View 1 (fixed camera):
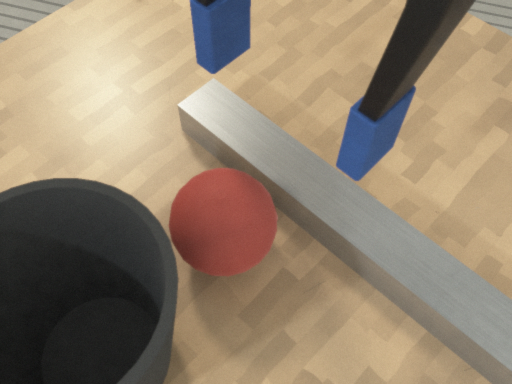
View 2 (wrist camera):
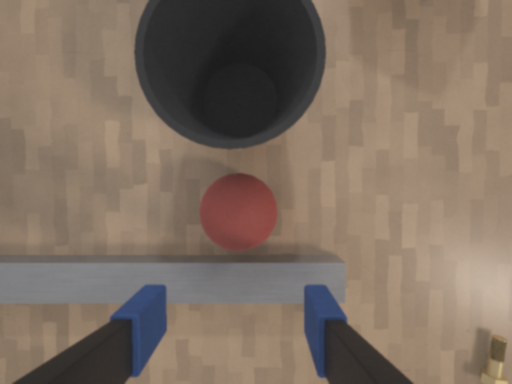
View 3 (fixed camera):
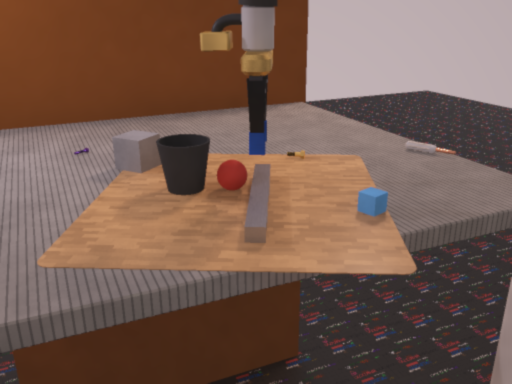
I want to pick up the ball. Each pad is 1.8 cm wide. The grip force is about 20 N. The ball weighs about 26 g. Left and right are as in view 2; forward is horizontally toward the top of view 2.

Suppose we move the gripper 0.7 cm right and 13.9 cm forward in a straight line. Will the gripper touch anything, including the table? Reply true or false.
true
